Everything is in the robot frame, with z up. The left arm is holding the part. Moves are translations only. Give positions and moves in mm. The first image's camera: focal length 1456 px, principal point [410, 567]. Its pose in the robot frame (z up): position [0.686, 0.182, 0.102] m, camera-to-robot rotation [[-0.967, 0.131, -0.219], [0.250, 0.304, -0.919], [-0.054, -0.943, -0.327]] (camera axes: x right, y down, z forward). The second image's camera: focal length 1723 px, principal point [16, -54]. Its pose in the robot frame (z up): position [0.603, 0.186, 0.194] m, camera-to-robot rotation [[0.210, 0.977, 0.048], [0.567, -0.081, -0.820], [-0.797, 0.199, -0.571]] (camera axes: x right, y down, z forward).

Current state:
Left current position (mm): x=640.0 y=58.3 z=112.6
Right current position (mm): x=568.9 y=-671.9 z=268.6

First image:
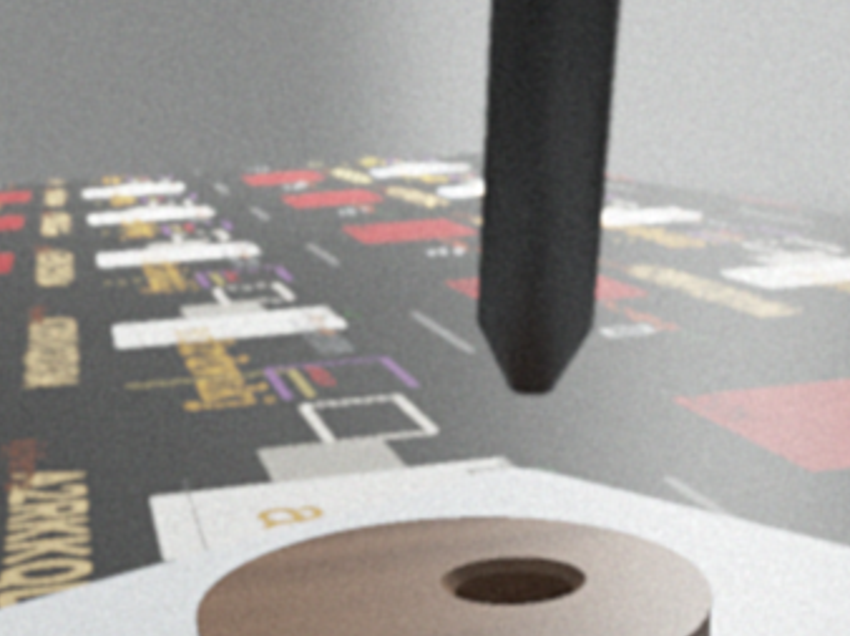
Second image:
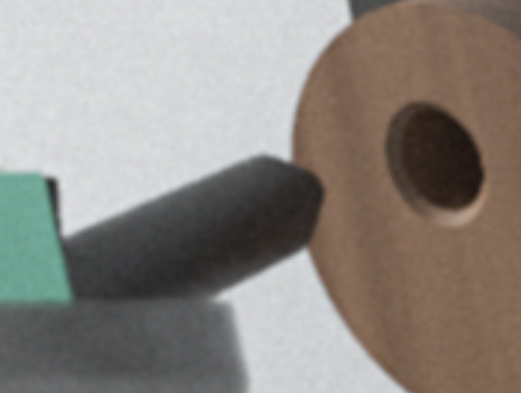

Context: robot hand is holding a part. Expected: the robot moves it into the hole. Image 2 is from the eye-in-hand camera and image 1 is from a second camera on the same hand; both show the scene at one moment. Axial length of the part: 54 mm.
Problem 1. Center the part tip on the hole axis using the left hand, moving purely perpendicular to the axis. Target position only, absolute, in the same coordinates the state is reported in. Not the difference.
x=642.5 y=58.8 z=112.6
